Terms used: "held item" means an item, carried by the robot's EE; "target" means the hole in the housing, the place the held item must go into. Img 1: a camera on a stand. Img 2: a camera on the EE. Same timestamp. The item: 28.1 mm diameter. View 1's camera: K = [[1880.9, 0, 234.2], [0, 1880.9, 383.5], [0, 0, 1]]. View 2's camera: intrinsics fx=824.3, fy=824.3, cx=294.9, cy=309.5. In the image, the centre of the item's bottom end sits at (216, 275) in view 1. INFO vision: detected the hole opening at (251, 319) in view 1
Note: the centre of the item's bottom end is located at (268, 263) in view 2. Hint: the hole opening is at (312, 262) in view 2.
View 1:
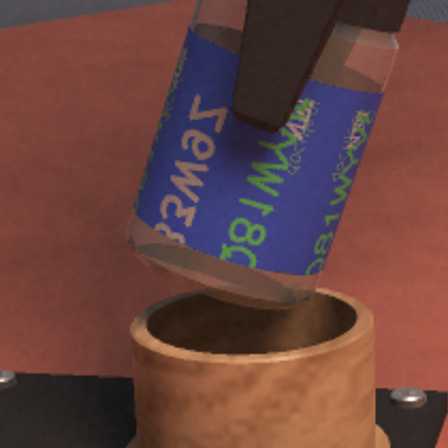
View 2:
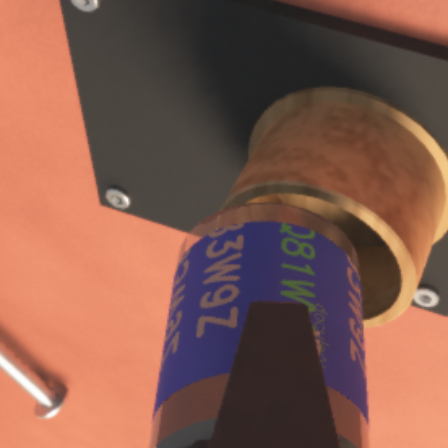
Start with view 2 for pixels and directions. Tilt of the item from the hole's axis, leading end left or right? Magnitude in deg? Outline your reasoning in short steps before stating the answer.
Leading end at (268, 263)
10 mm back along its center line: (266, 310)
If it were straight, that would be at (244, 311)
The difference has a component of 19.7 px right
At about 6.75 px/mm, that's 19.7 / 6.75 = 2.9 mm
Its tail end leans asin(2.9 / 10) = 17° that way, so its leading end points left
So: Left, 17°

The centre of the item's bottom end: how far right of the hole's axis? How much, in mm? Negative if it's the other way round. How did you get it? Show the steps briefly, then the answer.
Leading end at (268, 263), hole at (312, 262)
Gap along the axis ≈ 5.2 mm
Pushed straight in, it lands at (280, 239)
Its miss has a component of 39.0 px left
Scale that way ≈ 6.24 px/mm
Offset = 39.0 / 6.24 = 6.2 mm
So: -6.2

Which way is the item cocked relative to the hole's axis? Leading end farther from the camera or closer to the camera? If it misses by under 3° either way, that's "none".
Farther

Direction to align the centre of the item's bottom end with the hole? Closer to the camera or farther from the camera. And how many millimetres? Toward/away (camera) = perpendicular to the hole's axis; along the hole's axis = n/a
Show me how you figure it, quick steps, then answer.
View 2: leading end at (268, 263), hole at (312, 262)
View 1: leading end at (216, 275), hole at (251, 319)
Let g be the gap along the axis, d the offset away from view 2's camera, and s the offset to the right in view 2
s ≈ -6.2 mm
In view 2 it looks 2.9 mm out along the axis: 0.79 g + 0.61 d + 0.02 s = 2.9
In view 1 it looks 6.3 mm out along the axis: 0.95 g - 0.28 d - 0.14 s = 6.3
Solving: g = 5.2 mm, d = -1.8 mm
So: Farther, 1.8 mm
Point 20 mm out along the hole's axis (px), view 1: (245, 180)
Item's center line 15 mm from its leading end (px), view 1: (248, 176)
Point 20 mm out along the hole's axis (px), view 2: (267, 360)
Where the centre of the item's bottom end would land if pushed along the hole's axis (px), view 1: (217, 310)
